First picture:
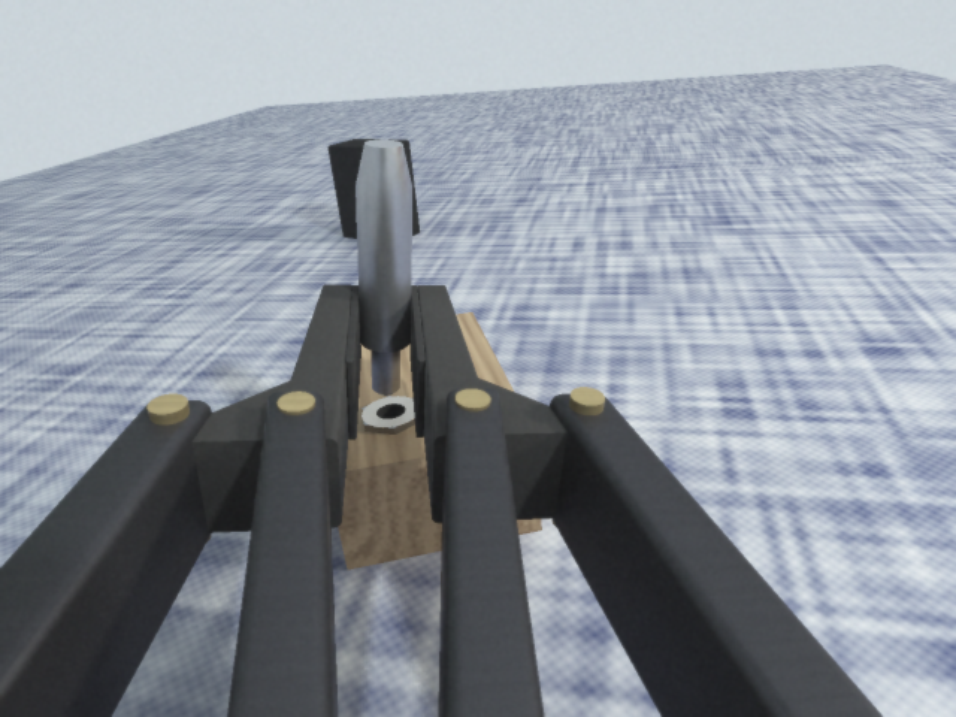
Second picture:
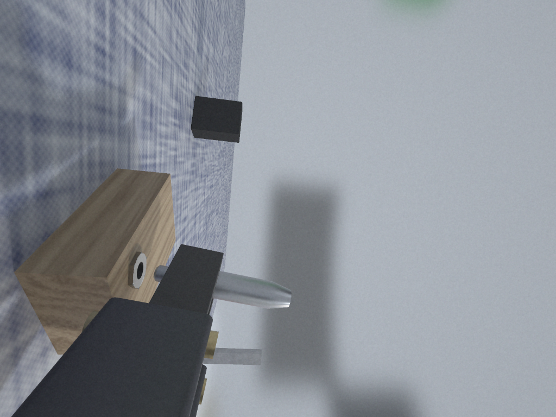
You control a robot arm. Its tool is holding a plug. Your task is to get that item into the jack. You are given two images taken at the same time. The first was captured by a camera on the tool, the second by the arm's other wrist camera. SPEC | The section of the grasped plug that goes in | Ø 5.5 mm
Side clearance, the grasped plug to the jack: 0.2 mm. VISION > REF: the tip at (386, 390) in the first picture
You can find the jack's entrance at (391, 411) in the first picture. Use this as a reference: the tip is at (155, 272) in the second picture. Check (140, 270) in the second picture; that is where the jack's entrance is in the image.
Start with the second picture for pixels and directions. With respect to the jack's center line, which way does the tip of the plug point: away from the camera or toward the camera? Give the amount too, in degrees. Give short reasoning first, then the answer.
If it were straight, the plug would be seen about 74° from end-on
It's seen about 77° from end-on
Its back end leans 77 - 74 = 3° away from the camera, so its tip points toward the camera
Answer: toward, 3°

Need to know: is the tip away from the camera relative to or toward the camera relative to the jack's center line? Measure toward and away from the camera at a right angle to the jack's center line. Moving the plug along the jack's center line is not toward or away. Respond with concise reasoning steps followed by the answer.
The second picture: tip at (155, 272), jack at (140, 270)
The first picture: tip at (386, 390), jack at (391, 411)
Let g be the gap along the axis, d the offset away from the second picture's camera, and s the offset downward in the second picture
s ≈ 0.4 mm
In the second picture it looks 4.9 mm out along the axis: 0.95 g + 0.31 d = 4.9
In the first picture it looks -0.3 mm across the axis (right is positive): 0.73 d + 0.68 s = -0.3
Solving: g = 5.4 mm, d = -0.8 mm
Answer: toward

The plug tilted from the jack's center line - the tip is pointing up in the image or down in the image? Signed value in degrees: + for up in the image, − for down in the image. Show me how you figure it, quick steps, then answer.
Tip at (155, 272)
30 mm back along its center line: (242, 289)
If it were straight, that would be at (244, 278)
The difference has a component of 11.7 px down in the image
At about 2.96 px/mm, that's 11.7 / 2.96 = 4.0 mm
Its back end leans asin(4.0 / 30) = 8° that way, so its tip points up in the image
Answer: 8
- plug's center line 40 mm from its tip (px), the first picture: (384, 186)
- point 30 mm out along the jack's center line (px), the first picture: (368, 269)
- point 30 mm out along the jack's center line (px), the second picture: (229, 276)
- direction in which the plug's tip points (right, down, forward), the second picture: [-0.97, -0.23, -0.12]
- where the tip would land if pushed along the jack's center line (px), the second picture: (139, 271)
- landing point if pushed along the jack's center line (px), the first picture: (389, 413)

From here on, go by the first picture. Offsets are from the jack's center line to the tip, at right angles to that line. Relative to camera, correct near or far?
Far

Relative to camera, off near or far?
Near
